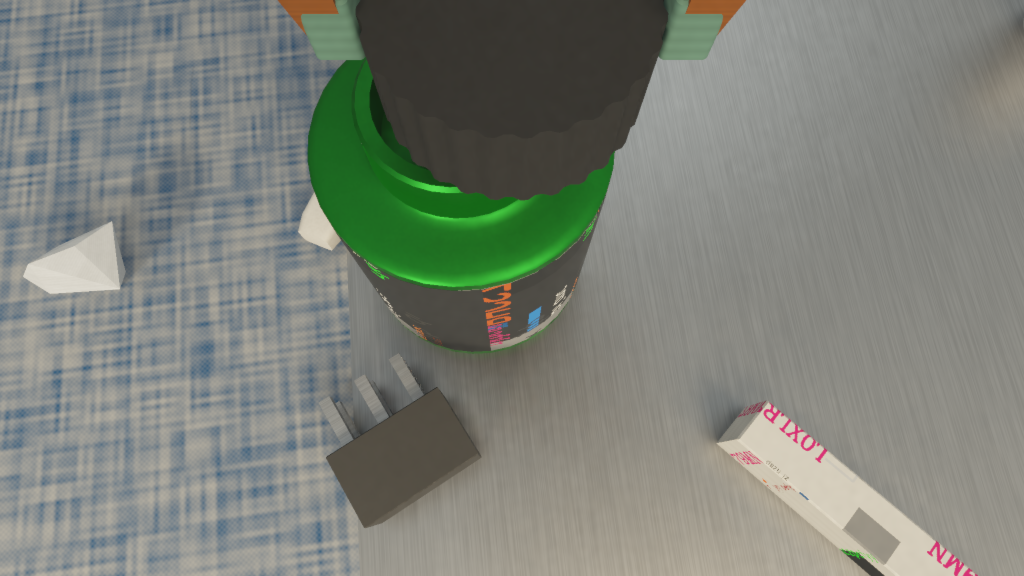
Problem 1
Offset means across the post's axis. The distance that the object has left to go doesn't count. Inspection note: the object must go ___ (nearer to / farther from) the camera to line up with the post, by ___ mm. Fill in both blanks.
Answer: Farther from, 4 mm

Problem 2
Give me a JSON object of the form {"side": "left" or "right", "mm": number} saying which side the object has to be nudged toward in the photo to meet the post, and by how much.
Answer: {"side": "left", "mm": 12}

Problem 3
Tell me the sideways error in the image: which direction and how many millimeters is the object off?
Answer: Right, 12 mm

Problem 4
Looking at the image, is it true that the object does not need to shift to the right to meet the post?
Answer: Yes
